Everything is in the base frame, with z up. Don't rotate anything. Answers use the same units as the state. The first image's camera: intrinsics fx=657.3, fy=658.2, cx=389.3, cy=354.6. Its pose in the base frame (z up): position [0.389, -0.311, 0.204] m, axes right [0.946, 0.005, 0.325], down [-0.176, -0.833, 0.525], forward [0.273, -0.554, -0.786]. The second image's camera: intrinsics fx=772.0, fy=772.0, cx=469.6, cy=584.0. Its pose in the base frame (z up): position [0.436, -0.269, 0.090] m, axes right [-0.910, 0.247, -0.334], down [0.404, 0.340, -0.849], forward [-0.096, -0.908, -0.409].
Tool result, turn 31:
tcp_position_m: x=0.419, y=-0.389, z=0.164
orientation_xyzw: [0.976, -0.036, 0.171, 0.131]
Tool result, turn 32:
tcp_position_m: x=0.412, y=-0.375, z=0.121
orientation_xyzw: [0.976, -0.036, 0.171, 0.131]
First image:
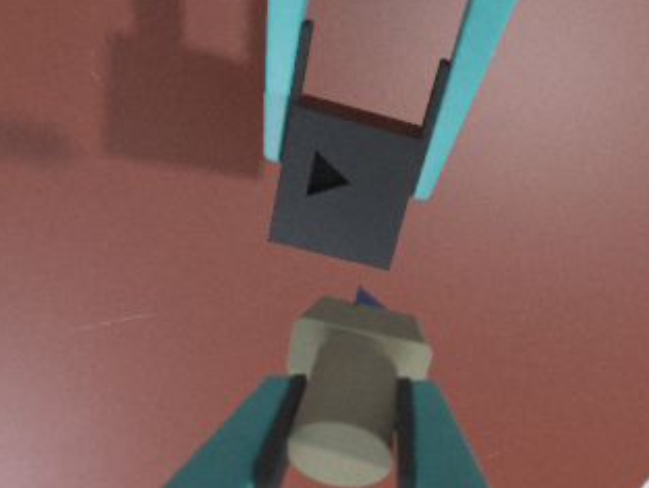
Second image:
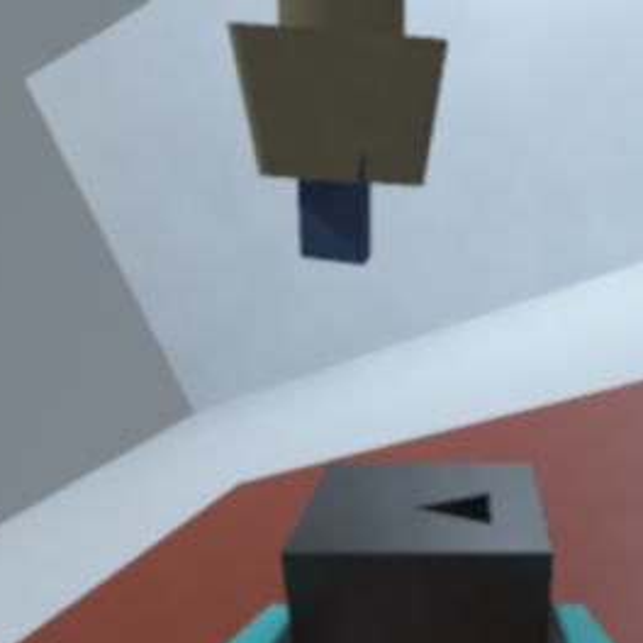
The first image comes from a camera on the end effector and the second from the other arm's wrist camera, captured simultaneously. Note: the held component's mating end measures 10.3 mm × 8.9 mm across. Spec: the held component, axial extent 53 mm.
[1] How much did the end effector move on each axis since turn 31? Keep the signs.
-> x=-0.007, y=0.014, z=-0.043

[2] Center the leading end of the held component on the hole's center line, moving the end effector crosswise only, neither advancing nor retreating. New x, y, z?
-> x=0.403, y=-0.354, z=0.115
